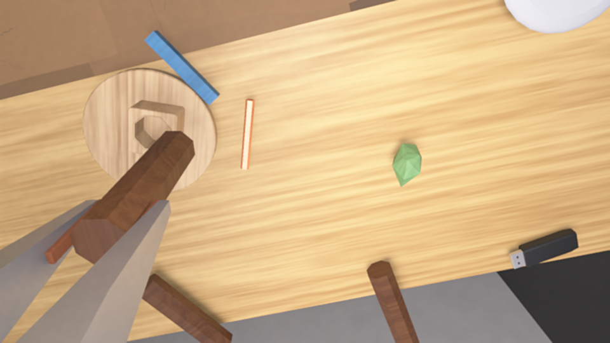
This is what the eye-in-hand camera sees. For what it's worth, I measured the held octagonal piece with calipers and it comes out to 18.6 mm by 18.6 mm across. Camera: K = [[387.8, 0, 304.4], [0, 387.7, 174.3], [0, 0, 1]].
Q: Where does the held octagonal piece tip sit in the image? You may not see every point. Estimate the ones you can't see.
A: (176, 147)
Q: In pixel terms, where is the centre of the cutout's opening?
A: (152, 133)
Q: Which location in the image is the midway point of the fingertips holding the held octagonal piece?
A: (130, 203)
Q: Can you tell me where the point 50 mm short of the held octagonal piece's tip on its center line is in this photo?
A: (138, 195)
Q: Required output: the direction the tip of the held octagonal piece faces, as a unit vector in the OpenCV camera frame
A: [0.00, -0.44, 0.90]
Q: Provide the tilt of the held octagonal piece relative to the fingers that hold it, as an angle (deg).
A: 1°
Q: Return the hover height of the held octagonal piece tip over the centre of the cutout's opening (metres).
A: 0.0273 m
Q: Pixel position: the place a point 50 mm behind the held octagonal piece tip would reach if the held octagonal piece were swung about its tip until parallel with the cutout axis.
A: (143, 190)
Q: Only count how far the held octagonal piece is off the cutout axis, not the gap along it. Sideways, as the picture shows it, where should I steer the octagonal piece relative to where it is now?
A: Further left
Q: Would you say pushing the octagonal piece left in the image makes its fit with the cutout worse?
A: No
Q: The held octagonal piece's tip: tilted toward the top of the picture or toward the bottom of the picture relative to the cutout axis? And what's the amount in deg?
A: up, 3°
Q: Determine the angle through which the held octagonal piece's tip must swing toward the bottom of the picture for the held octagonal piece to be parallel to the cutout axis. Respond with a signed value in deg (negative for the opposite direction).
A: 3
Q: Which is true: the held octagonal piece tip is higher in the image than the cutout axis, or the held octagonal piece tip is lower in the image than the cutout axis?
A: higher
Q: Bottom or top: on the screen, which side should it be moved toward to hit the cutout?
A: bottom
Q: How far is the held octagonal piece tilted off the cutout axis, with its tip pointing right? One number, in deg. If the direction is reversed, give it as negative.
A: 3
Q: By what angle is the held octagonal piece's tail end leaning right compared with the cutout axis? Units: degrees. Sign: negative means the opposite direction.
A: -3
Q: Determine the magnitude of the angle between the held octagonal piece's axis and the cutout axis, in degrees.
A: 4°
